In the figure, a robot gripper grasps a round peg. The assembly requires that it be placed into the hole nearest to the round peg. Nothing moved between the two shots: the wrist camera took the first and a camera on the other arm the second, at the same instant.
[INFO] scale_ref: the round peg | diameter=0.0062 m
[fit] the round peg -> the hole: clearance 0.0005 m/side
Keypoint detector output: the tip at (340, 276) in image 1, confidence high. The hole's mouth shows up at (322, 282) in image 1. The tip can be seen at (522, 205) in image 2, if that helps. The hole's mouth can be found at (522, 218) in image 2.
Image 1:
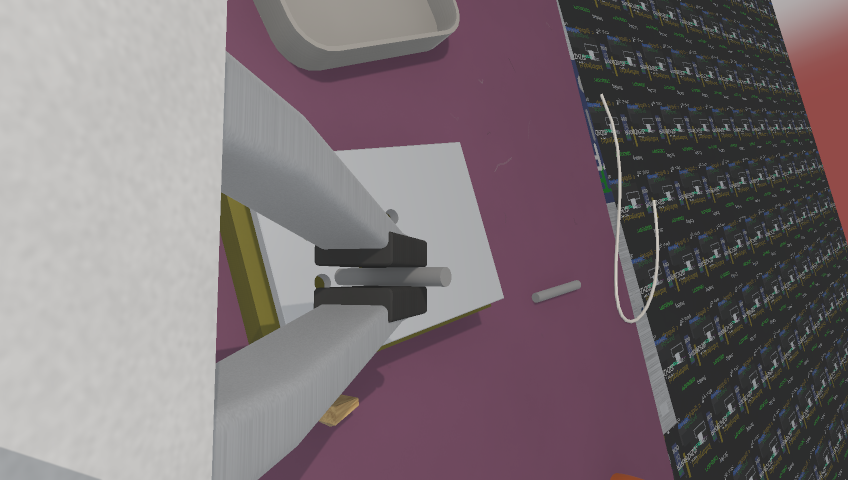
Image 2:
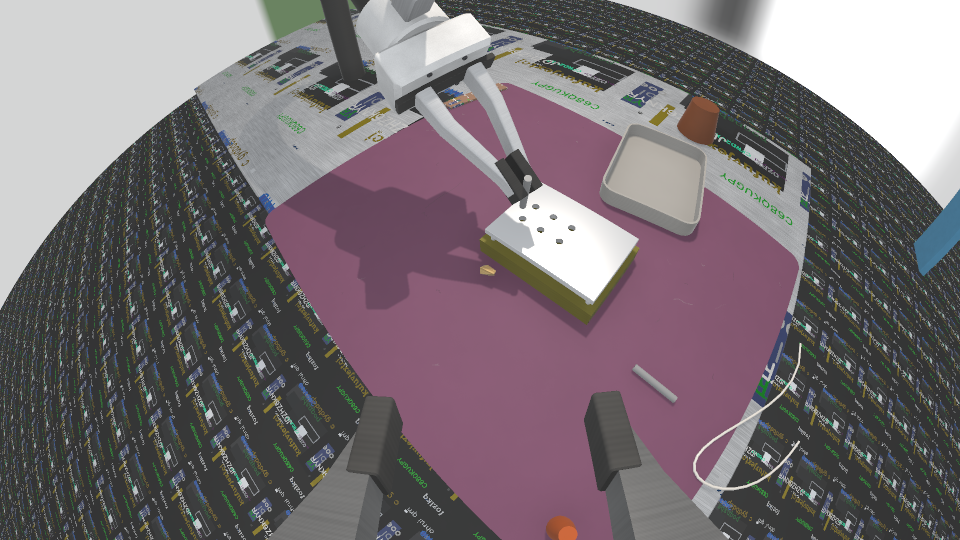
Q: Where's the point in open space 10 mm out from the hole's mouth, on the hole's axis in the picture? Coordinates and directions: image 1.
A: (334, 279)
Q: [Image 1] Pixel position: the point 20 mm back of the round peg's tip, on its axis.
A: (381, 276)
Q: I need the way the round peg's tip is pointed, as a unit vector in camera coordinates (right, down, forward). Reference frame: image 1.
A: [-0.80, 0.05, 0.60]
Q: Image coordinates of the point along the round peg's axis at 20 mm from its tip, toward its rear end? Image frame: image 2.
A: (524, 195)
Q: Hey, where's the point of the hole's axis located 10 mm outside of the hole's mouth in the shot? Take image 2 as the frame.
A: (523, 211)
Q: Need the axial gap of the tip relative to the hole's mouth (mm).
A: 16.6
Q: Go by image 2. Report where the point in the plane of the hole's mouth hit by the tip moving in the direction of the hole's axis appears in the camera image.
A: (521, 218)
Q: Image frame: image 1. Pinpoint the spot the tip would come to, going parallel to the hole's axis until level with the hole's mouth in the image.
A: (320, 283)
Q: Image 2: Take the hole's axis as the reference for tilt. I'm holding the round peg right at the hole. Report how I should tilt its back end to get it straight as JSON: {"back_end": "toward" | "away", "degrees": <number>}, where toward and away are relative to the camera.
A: {"back_end": "away", "degrees": 17}
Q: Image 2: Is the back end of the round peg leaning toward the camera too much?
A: Yes
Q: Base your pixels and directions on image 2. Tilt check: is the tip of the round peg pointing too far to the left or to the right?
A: left
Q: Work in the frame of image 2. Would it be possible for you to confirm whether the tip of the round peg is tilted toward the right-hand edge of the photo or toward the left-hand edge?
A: It is tilted toward the left-hand edge.
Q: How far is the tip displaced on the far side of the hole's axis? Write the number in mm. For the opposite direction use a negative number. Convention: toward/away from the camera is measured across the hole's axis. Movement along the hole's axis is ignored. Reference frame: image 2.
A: +0.6
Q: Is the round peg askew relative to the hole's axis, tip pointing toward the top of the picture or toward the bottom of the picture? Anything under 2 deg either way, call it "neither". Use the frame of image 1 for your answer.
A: Up
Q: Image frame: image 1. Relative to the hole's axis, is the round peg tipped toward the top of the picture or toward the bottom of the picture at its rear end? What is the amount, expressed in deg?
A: 12 deg down
